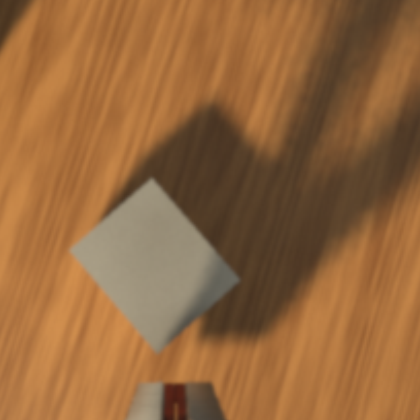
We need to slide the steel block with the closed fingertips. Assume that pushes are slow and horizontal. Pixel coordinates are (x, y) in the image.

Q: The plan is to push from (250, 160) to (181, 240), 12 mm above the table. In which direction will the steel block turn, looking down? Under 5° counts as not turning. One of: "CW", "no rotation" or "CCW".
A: no rotation
